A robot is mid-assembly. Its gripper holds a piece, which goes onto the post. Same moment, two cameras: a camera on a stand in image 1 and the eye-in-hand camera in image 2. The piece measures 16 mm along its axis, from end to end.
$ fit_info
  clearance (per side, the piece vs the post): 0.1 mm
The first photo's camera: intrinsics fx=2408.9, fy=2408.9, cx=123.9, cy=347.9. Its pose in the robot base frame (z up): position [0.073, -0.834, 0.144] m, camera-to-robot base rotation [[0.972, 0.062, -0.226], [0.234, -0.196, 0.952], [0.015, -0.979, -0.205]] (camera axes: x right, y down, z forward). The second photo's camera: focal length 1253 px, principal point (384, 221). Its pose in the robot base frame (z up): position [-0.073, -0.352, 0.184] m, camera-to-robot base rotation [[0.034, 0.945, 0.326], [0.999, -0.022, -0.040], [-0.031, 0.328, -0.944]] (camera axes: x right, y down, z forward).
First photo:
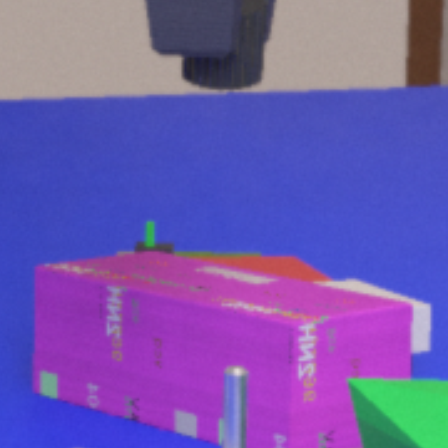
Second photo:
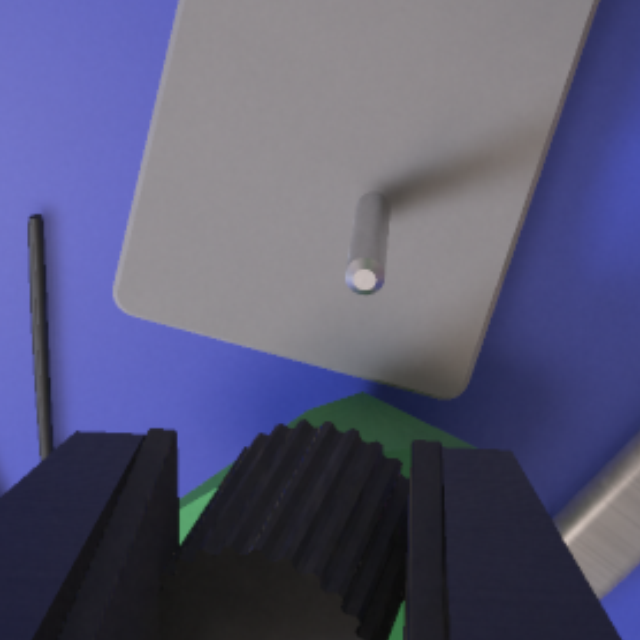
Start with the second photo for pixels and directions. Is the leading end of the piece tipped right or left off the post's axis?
Right

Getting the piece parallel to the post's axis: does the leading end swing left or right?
Left

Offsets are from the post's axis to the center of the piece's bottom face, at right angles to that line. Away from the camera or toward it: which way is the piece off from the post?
toward

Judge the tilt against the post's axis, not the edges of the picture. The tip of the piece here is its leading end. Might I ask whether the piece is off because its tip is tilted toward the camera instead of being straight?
Yes
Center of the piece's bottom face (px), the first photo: (222, 77)
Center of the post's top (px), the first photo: (236, 367)
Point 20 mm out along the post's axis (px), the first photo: (238, 270)
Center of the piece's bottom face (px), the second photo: (327, 507)
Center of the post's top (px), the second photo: (364, 279)
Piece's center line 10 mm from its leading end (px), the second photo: (285, 591)
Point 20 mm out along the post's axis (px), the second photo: (356, 347)
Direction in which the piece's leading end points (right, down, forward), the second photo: [0.26, -0.40, 0.88]
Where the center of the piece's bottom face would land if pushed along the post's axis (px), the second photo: (362, 247)
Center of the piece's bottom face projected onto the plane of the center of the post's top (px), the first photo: (215, 365)

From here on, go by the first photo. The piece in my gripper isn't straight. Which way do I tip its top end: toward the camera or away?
Away from the camera.
